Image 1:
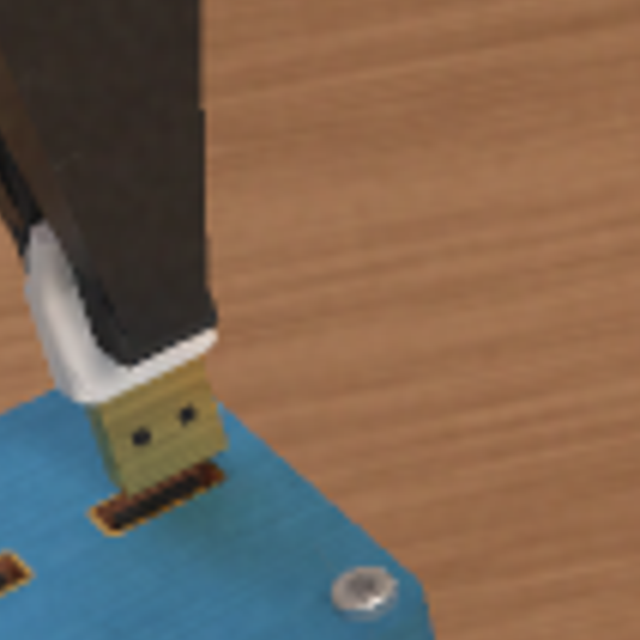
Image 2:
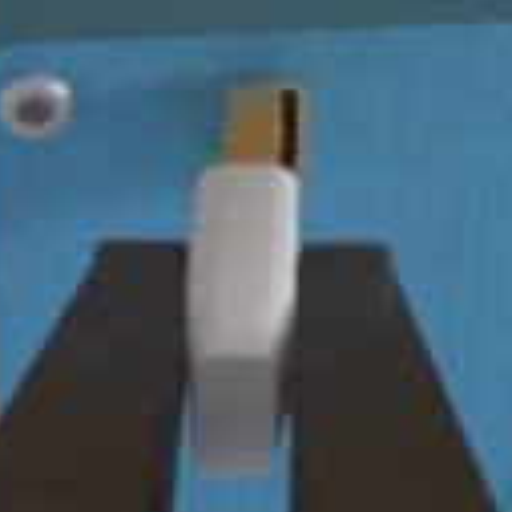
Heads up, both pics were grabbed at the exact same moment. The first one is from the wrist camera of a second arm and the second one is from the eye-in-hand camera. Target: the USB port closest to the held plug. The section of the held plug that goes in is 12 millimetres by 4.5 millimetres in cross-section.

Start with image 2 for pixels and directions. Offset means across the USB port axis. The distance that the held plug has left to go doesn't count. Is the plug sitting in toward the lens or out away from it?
in
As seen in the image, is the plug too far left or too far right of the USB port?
Too far left
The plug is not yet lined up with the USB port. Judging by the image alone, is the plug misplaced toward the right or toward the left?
Toward the left
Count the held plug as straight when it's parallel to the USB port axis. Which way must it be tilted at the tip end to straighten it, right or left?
left
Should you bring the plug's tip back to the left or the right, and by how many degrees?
The left, 5°
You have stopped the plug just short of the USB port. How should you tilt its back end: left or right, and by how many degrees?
Right, 5°
